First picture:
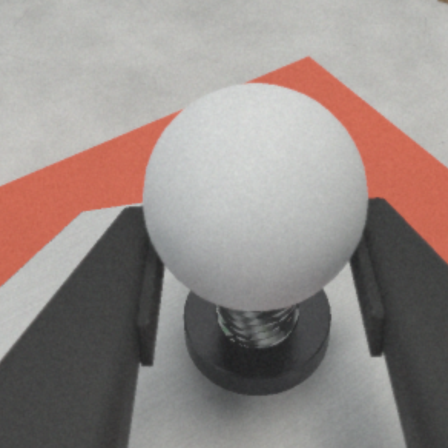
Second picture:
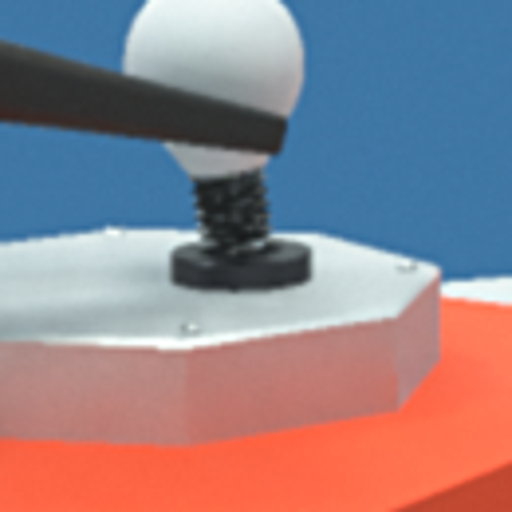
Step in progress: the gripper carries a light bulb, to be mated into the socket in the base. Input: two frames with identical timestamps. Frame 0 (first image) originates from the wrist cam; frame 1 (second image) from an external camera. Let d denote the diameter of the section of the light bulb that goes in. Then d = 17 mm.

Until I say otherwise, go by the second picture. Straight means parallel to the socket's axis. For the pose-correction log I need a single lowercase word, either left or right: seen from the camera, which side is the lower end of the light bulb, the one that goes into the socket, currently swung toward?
right
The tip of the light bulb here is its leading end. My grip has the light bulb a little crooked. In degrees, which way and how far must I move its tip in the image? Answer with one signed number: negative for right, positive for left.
6°
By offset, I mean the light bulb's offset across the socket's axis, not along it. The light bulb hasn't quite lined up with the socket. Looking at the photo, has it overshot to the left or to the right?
It has overshot to the left.
